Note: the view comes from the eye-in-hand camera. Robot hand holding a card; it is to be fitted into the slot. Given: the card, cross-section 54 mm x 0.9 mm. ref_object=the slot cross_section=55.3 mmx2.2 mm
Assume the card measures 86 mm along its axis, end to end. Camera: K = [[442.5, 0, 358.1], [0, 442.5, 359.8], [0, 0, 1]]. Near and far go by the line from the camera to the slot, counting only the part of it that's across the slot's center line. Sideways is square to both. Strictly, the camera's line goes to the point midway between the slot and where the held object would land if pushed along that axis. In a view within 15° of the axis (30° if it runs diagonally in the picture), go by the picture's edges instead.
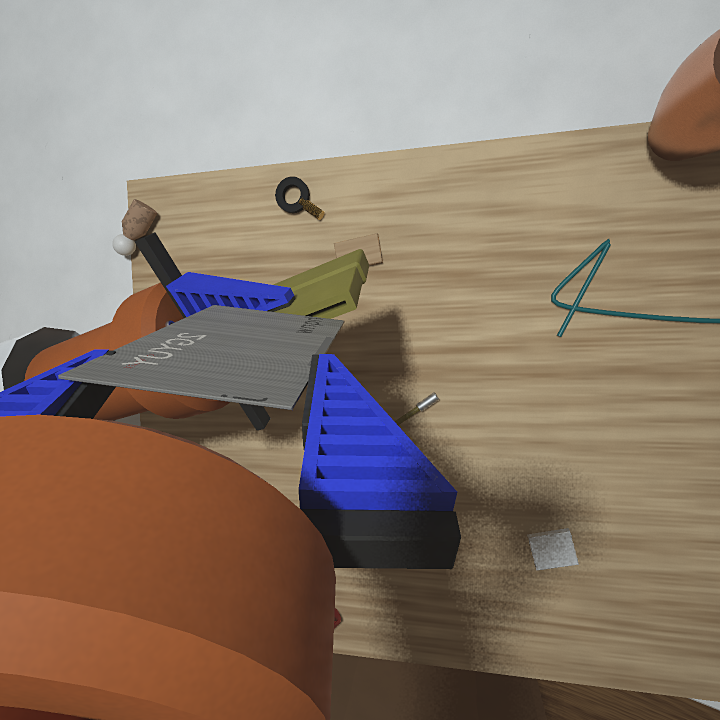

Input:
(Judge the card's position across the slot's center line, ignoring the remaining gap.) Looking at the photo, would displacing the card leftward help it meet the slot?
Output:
No
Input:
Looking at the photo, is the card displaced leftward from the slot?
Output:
Yes
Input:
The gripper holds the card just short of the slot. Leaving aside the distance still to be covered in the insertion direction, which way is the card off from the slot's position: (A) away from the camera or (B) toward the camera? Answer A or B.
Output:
B
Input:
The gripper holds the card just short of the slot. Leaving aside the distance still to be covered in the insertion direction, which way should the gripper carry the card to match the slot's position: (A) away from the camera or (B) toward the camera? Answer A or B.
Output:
A
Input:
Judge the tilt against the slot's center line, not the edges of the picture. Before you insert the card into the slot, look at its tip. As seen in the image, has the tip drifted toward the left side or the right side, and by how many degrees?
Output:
The right side, 6.6 degrees
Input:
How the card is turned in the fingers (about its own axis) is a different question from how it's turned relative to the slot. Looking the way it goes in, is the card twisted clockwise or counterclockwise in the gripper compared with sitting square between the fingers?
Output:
It's twisted clockwise in the gripper.
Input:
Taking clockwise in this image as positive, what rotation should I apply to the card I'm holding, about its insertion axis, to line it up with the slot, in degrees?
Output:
-28.1°
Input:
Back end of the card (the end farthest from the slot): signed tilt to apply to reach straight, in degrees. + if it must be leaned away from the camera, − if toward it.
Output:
8.2°
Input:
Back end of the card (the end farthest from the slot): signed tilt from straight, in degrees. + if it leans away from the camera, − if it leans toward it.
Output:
-8.2°
